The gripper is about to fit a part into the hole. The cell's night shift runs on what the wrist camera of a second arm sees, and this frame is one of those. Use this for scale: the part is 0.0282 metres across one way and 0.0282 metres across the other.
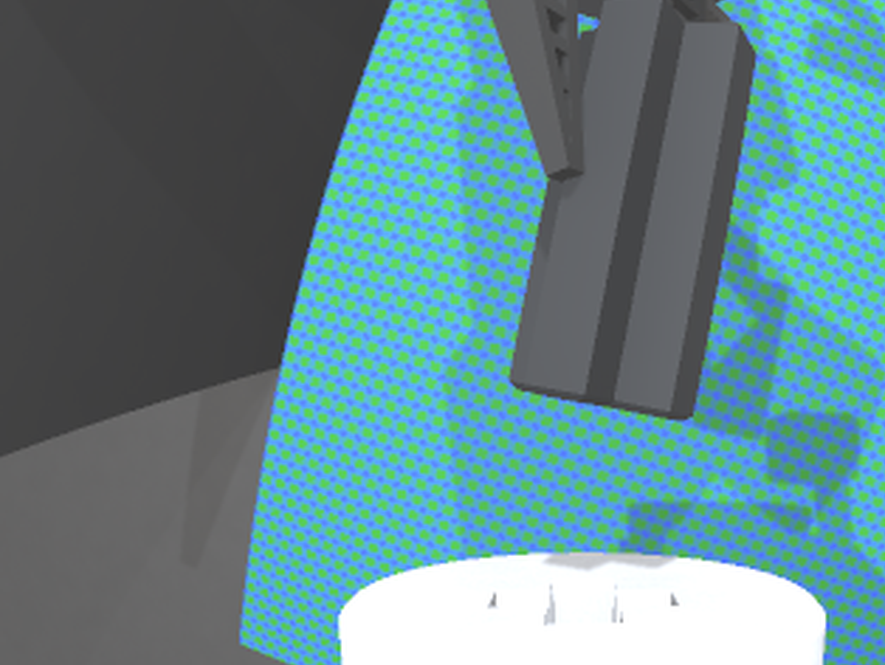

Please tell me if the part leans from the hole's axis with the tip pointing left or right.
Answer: Left
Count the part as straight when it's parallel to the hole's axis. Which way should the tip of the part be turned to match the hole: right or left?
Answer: Right
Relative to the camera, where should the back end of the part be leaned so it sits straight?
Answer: Away from the camera
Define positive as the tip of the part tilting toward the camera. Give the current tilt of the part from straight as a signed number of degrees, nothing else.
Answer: -2.6
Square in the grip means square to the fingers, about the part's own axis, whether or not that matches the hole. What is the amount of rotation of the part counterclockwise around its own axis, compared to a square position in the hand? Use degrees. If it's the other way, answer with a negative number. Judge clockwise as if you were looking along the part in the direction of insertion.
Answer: 8.1
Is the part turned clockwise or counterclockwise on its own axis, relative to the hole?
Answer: Clockwise
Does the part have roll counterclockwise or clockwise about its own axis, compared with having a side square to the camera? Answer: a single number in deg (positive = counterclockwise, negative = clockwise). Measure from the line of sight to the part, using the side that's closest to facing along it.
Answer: -27.2
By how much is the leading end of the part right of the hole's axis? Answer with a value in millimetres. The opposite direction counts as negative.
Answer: 2.3
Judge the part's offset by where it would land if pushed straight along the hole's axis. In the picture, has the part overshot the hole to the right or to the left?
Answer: It has overshot to the right.
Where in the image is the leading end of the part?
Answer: (597, 405)
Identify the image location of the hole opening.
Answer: (583, 598)
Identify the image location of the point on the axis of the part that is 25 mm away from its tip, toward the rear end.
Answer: (627, 251)
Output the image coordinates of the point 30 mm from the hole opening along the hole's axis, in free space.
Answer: (583, 407)
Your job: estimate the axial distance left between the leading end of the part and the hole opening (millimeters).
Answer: 30.4
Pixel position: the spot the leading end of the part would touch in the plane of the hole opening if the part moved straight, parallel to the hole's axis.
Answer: (597, 595)
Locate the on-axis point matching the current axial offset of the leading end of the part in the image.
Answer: (583, 404)
